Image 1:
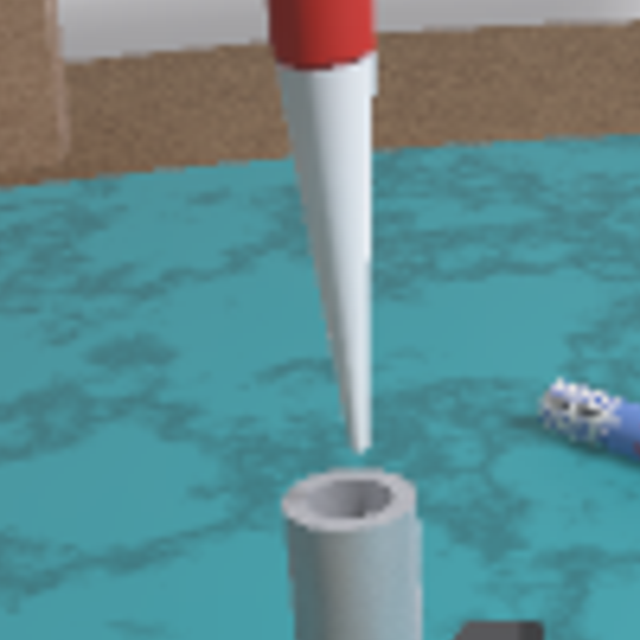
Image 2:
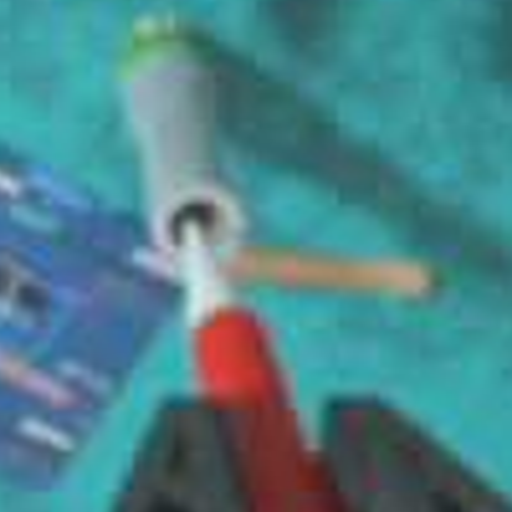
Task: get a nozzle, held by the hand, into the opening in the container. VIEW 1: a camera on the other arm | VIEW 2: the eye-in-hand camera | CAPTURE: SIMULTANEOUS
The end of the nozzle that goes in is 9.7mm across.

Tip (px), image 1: [358, 447]
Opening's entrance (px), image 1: [349, 498]
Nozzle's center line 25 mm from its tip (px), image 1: [339, 239]
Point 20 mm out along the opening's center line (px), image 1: [338, 336]
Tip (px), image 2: [192, 229]
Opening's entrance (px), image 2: [197, 227]
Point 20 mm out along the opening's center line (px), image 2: [208, 278]
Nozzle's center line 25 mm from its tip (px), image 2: [210, 284]
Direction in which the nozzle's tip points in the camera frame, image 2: [0.00, -0.44, 0.90]
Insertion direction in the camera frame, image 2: [0.02, -0.52, 0.85]
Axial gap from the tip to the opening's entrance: 7.9 mm
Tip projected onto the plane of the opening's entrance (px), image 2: [188, 210]
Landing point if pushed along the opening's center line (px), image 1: [362, 510]
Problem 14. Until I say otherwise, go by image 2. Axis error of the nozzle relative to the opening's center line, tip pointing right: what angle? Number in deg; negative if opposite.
-2
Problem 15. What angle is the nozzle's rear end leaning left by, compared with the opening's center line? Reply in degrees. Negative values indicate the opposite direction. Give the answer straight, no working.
-2
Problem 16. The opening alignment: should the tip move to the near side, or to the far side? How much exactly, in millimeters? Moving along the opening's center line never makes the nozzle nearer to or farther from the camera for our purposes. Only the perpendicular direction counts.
Far side, 3.4 mm
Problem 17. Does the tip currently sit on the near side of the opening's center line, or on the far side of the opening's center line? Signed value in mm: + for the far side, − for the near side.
-3.4
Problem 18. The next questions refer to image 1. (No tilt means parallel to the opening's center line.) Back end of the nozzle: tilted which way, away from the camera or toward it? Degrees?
Toward the camera, 5°
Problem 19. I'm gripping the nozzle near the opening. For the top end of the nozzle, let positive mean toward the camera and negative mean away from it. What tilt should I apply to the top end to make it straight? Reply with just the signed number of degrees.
-5
